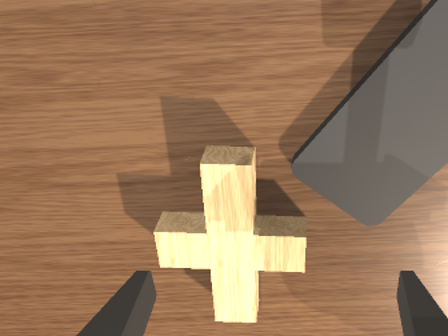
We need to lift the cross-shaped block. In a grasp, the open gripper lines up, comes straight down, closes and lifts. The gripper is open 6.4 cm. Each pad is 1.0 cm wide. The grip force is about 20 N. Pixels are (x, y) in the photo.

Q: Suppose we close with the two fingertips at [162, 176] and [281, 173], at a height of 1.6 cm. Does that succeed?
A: Yes.
